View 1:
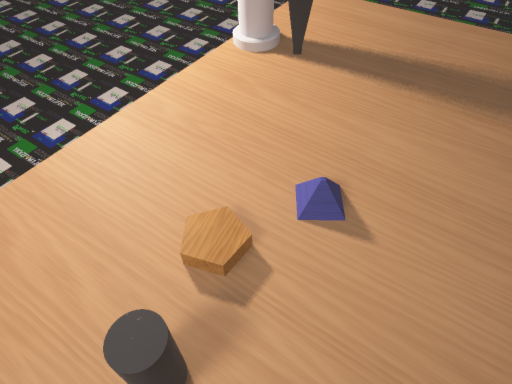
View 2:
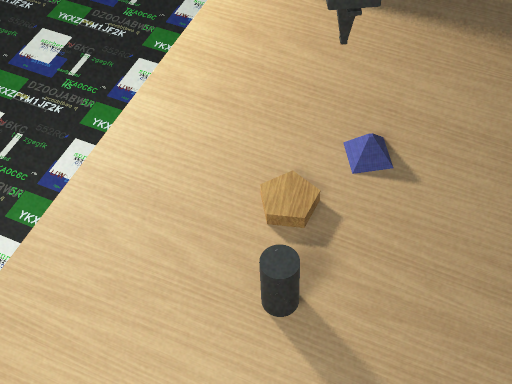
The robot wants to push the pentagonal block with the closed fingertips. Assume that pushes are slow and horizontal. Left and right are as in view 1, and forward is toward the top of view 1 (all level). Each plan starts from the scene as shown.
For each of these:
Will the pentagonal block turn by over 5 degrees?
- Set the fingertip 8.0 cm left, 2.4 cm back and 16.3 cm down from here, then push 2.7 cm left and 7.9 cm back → Yes
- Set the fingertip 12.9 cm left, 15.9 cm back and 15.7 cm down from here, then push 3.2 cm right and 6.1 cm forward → Yes
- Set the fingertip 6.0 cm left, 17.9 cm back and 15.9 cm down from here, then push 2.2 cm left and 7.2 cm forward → No
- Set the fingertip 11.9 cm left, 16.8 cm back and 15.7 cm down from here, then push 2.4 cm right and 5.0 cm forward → No
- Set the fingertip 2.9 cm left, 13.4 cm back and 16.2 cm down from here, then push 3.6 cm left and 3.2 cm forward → Yes
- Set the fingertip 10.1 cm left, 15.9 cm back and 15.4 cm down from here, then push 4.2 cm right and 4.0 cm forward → Yes
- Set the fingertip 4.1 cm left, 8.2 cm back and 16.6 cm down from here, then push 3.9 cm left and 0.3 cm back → Yes
